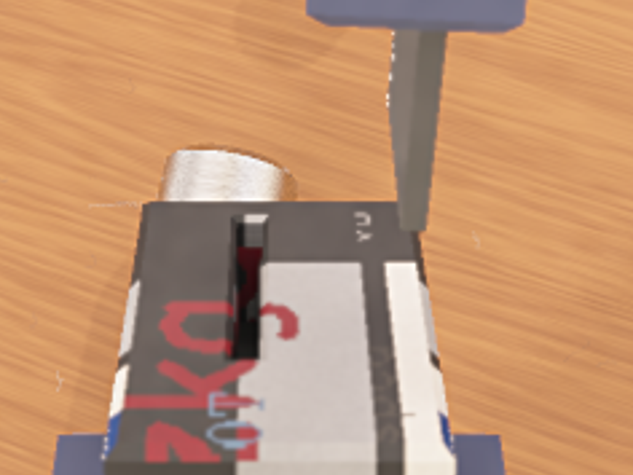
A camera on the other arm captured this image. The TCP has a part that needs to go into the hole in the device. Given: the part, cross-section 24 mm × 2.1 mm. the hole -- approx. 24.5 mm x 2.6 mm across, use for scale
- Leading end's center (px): (405, 162)
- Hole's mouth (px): (247, 282)
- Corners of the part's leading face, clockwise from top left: (386, 102), (409, 103), (426, 233), (400, 232)
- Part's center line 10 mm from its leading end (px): (415, 56)
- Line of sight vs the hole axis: 58°
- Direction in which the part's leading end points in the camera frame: [-0.04, 0.85, 0.52]
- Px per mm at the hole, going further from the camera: 5.7
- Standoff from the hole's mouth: 15.3 mm
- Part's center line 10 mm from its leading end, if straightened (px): (410, 56)
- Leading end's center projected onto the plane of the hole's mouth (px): (397, 309)

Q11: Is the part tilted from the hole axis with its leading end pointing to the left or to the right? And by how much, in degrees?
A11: Left, 2°

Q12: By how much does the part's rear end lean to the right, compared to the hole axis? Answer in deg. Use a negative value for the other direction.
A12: 2

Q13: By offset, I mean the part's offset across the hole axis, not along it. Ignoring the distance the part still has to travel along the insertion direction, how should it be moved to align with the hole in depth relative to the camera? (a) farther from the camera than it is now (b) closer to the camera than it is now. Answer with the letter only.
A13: a

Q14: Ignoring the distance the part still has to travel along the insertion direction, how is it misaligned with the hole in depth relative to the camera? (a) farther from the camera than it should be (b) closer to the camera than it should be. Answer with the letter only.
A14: b

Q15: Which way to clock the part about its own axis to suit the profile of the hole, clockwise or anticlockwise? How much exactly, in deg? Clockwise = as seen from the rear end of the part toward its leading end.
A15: Anticlockwise, 1°
